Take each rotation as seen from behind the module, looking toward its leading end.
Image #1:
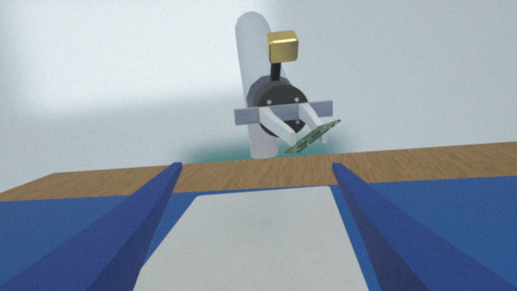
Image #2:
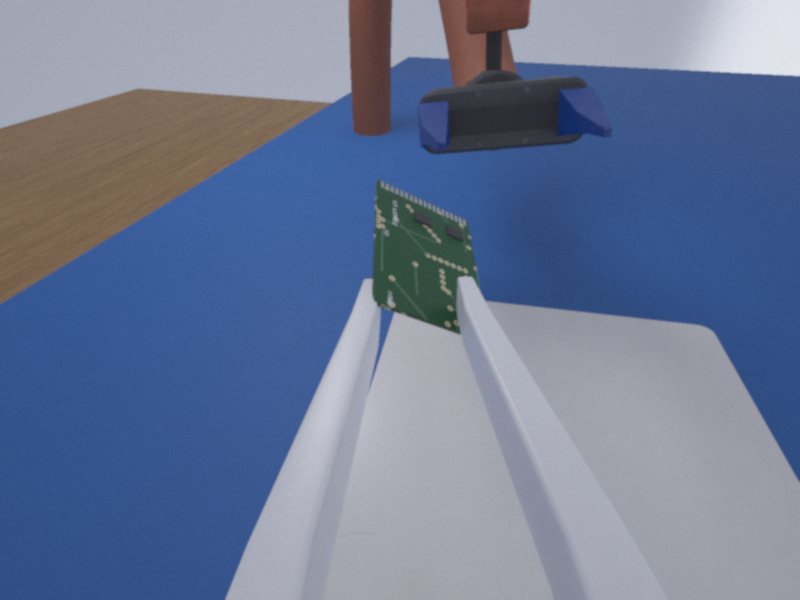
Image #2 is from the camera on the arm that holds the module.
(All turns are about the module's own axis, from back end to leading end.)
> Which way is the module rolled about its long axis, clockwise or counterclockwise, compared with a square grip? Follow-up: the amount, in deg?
Clockwise, 31 degrees

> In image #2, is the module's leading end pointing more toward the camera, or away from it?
Away
